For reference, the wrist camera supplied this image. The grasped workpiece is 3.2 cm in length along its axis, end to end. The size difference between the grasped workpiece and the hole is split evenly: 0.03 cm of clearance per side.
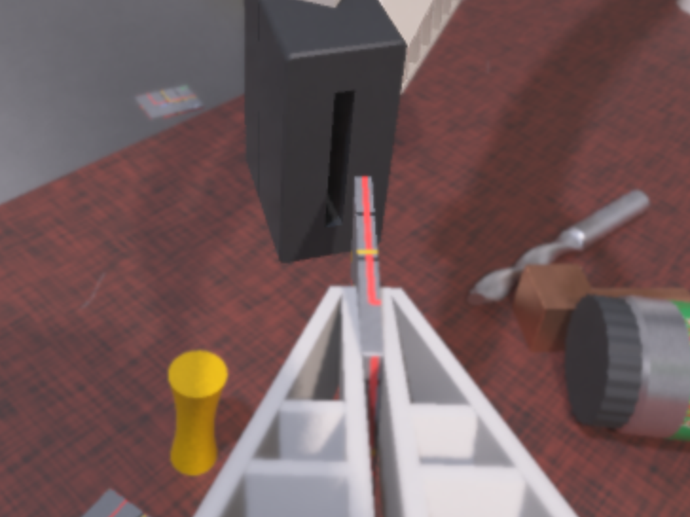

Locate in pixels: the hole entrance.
(338, 163)

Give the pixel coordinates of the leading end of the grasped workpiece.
(359, 254)

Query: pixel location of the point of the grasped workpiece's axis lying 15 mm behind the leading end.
(362, 331)

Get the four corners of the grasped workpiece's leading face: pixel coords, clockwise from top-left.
(354, 176), (371, 176), (363, 326), (348, 325)

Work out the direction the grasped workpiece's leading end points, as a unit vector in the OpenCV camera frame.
[0.02, -0.44, 0.90]

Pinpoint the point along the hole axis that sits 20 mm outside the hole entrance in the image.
(388, 272)

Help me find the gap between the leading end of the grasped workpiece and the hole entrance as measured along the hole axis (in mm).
11.0

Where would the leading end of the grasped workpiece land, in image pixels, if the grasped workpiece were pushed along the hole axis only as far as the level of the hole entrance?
(334, 197)

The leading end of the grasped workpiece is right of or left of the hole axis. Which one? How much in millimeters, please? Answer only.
2.4 mm left

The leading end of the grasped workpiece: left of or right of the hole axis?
left

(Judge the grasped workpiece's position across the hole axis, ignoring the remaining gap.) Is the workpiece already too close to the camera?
No

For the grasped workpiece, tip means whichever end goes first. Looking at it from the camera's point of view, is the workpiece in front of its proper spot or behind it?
behind

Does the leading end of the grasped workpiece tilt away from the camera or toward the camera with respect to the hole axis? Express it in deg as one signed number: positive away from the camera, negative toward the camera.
18

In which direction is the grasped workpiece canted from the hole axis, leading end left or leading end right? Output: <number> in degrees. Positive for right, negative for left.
12

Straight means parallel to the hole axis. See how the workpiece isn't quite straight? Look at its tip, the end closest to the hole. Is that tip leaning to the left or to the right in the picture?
Right

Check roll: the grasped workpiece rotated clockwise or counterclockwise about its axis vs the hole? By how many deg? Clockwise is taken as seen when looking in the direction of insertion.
0°

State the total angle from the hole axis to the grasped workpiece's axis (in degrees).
21
